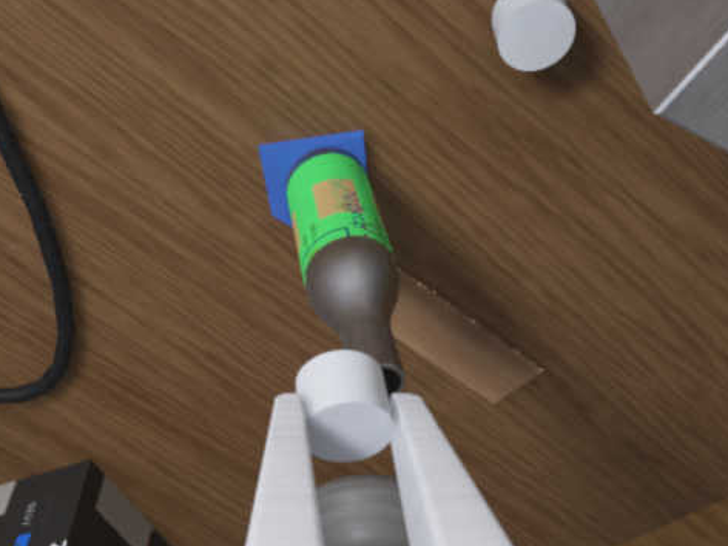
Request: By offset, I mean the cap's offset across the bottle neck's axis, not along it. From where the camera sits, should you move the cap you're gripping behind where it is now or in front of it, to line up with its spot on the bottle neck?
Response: Behind
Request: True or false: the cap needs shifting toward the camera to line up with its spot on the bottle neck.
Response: False
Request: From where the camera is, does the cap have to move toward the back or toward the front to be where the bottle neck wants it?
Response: back
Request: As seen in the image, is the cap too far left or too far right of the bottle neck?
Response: Too far left
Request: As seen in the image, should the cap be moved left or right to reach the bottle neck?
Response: Right
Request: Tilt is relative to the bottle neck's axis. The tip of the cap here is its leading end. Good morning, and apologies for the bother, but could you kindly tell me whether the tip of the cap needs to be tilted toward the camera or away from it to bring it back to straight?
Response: Away
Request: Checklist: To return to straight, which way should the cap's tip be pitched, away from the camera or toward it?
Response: The tip should be pitched 2.9° away from the camera.
